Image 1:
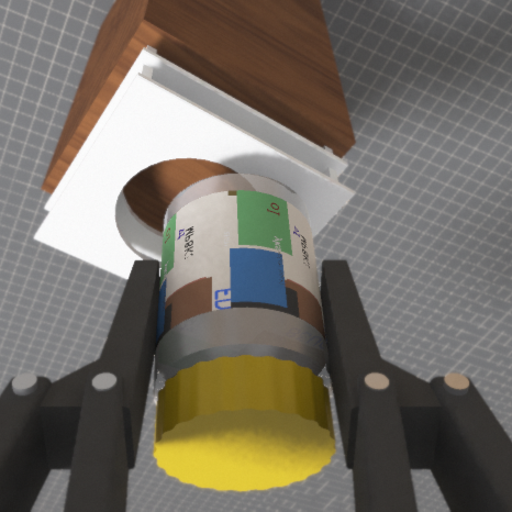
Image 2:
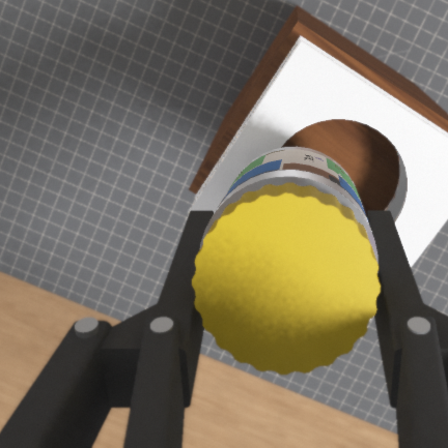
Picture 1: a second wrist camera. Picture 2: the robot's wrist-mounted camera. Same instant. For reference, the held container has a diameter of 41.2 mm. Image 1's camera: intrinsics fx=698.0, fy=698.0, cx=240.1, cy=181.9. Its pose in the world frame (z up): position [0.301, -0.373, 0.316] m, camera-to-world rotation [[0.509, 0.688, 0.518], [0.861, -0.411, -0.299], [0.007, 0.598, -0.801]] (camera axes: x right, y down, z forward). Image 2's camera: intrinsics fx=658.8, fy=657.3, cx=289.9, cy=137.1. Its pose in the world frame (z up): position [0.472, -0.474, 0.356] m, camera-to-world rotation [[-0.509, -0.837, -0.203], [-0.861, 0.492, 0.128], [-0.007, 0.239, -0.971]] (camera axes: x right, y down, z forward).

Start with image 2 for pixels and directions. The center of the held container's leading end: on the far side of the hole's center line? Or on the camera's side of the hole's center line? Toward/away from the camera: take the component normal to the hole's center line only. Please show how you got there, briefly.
Image 2: leading end at [293, 211], hole at [337, 187]
Image 1: leading end at [236, 221], hole at [189, 219]
Let g be the gap along the axis, d the offset away from image 2's camera, and s the offset to the right in image 2
s ≈ -14.5 mm
In image 2 it looks 4.8 mm out along the axis: 0.32 g + 0.94 d + 0.1 s = 4.8
In image 1 it looks -0.5 mm out along the axis: 0.64 g - 0.75 d + 0.15 s = -0.5
Solving: g = 7.4 mm, d = 4.1 mm
Final answer: Far side
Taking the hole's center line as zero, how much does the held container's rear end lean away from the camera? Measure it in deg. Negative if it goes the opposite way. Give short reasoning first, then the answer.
If it were straight, the held container would be seen about 20° from end-on
It's seen about 13° from end-on
Its rear end leans 20 - 13 = 7° towards the camera, so its leading end points away from the camera
Final answer: -7
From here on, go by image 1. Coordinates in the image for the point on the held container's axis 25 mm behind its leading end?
[239, 292]
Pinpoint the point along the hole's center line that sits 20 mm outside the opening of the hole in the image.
[186, 266]
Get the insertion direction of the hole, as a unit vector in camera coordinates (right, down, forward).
[-0.01, -0.60, 0.80]
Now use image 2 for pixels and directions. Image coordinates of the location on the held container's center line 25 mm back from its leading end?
[291, 232]
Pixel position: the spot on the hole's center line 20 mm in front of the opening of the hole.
[342, 208]
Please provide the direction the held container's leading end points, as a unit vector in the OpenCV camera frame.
[0.03, -0.12, 0.99]
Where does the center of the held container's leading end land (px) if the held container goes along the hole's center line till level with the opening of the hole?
[293, 203]
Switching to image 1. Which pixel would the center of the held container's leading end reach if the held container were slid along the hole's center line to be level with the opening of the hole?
[236, 204]
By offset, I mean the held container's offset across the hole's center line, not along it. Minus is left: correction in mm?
-13.7 mm
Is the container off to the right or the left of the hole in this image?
The right
